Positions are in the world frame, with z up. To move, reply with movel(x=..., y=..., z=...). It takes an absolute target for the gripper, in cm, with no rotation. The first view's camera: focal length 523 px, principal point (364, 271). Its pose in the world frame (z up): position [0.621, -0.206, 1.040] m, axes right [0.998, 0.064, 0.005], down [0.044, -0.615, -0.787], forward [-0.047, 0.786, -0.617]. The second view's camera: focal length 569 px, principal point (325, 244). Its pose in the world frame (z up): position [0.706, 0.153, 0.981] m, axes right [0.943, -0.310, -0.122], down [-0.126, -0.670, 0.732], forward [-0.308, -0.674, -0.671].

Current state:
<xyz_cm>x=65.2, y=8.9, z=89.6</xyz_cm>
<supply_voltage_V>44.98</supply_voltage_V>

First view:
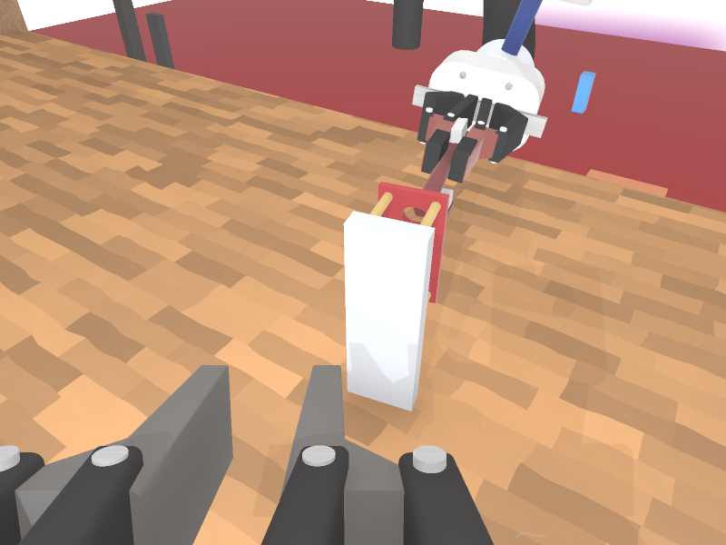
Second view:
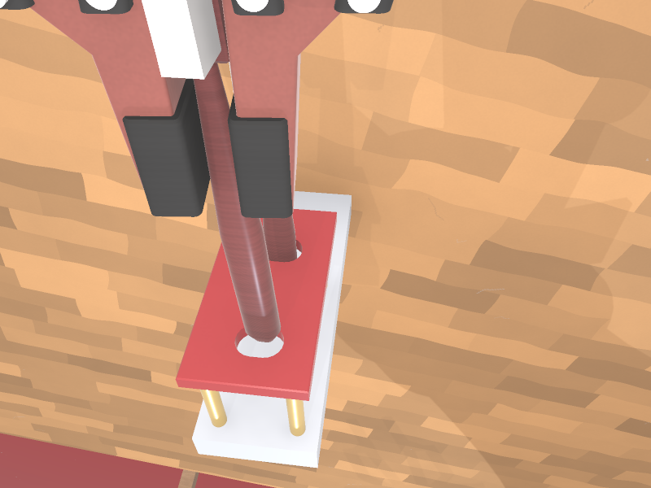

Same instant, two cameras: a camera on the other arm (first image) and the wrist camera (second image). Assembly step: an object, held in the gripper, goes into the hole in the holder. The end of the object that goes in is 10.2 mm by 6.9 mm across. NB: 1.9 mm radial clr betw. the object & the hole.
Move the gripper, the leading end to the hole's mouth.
movel(x=65.0, y=8.8, z=89.7)
